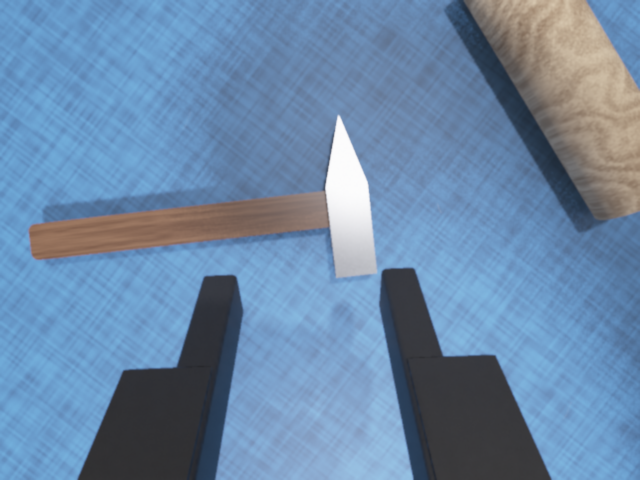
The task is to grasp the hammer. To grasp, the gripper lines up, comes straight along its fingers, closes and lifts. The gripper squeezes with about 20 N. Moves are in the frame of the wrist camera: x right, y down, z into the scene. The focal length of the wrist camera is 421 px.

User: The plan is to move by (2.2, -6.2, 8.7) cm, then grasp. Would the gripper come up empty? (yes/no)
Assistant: no

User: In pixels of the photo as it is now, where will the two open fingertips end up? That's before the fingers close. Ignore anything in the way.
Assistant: (315, 151) and (398, 148)

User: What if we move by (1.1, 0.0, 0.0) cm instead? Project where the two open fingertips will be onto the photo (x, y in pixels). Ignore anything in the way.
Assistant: (277, 293) and (416, 288)

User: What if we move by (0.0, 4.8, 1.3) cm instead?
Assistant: (247, 430) and (374, 425)
